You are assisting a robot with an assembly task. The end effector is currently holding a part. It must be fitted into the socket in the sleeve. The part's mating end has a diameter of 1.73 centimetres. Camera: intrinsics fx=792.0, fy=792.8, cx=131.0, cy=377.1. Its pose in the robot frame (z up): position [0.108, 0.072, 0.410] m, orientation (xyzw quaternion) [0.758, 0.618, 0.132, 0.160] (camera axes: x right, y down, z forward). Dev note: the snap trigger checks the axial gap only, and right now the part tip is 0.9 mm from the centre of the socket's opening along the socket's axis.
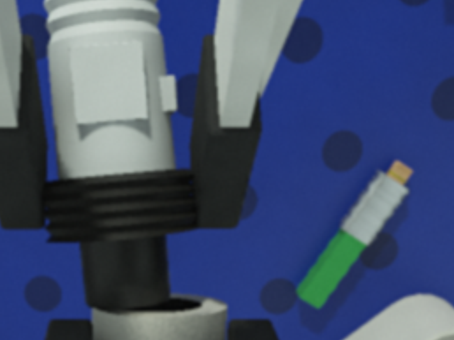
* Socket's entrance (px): (159,304)
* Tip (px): (128,302)
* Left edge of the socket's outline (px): (116,304)
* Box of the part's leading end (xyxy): [87, 295, 169, 309]
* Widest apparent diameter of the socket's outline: 86 px
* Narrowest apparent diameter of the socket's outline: 16 px
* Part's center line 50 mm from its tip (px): (104,35)
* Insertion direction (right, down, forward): [0.00, 0.96, 0.27]
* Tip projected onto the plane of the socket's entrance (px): (128,306)
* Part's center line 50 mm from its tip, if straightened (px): (127,32)
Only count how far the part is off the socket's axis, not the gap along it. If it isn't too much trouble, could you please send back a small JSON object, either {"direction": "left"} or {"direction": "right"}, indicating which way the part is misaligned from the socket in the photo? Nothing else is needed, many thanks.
{"direction": "left"}
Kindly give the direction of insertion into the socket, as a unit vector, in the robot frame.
[0.97, -0.20, 0.14]
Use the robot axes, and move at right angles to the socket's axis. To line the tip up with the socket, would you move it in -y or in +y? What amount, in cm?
+y, 0.62 cm
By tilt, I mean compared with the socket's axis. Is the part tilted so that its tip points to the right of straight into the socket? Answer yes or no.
yes
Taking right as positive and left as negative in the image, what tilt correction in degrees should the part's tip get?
-5°
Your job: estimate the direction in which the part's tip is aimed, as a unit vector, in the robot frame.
[0.98, -0.11, 0.18]
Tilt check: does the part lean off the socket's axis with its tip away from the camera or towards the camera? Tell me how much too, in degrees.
Towards, 2°
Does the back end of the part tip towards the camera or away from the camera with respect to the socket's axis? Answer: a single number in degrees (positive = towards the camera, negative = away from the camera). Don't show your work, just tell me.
-2
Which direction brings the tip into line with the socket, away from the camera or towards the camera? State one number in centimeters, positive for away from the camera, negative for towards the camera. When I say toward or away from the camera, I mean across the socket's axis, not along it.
0.24
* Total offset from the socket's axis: 0.68 cm
